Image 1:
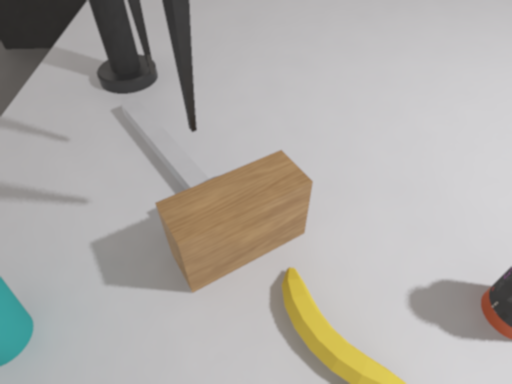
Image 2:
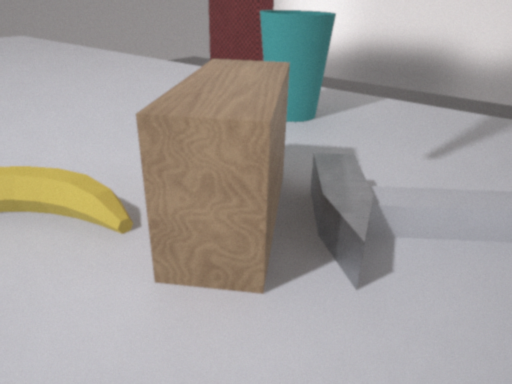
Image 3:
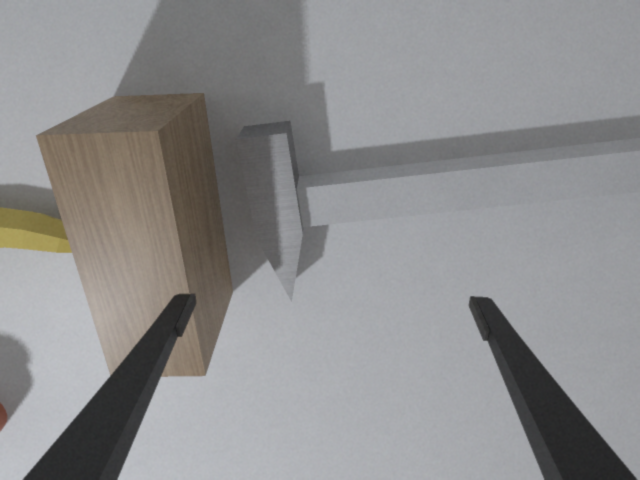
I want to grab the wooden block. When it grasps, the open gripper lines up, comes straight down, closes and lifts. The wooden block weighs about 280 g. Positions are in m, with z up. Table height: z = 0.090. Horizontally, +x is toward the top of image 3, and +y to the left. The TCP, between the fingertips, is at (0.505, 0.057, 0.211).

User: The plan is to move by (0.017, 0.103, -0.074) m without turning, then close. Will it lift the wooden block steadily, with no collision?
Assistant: Yes.
